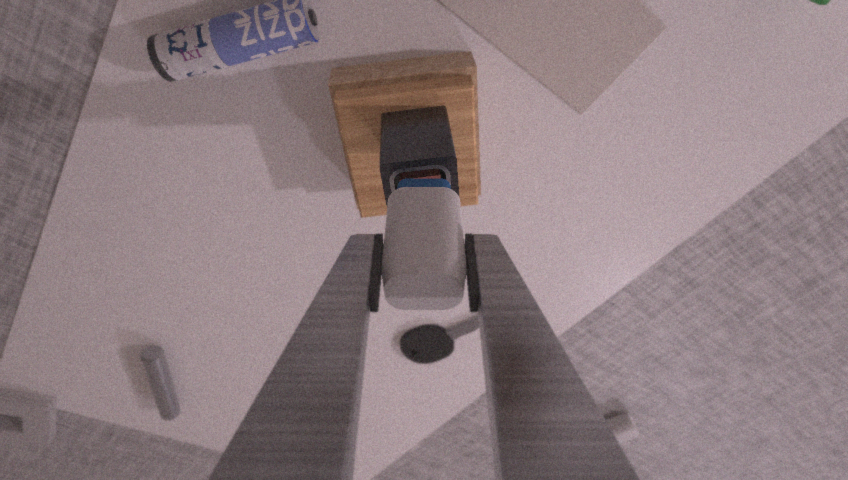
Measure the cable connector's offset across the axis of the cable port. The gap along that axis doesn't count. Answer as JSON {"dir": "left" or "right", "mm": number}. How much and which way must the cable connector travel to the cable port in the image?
{"dir": "left", "mm": 1}

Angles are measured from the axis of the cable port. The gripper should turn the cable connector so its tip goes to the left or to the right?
So the tip goes to the left.

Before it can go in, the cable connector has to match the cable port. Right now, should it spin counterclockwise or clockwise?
counterclockwise

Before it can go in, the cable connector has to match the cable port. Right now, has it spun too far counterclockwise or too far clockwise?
clockwise
